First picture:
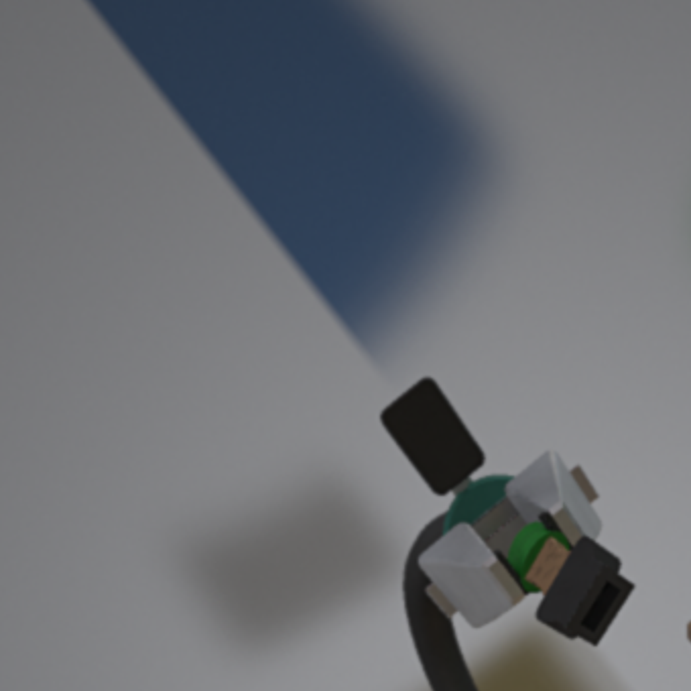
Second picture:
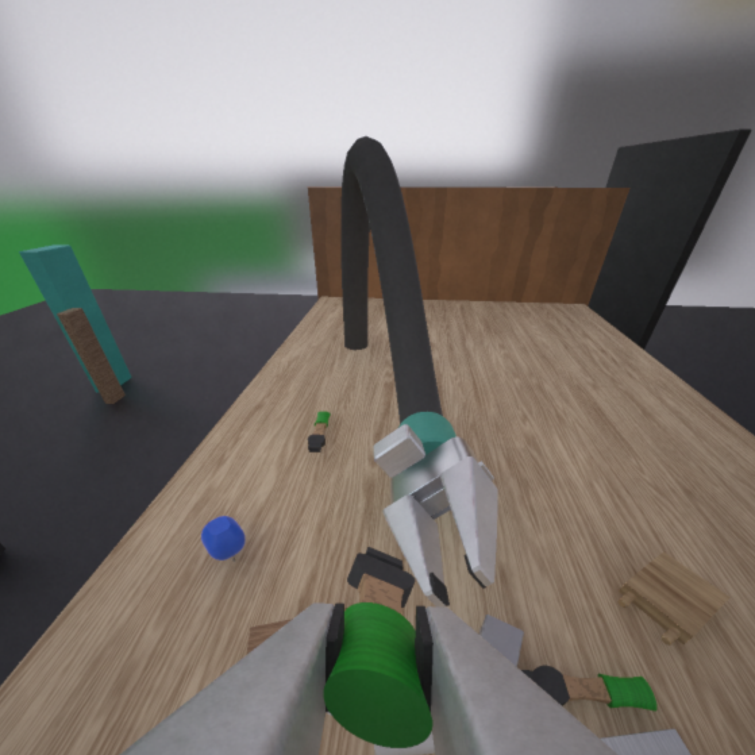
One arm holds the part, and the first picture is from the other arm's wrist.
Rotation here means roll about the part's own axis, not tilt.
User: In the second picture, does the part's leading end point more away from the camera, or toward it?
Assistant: away

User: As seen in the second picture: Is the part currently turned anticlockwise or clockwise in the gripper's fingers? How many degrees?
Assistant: clockwise, 21 degrees

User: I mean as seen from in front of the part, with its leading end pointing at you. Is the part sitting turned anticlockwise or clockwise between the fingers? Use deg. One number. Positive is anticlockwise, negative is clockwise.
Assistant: 21

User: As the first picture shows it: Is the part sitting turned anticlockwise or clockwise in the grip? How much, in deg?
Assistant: anticlockwise, 21 degrees
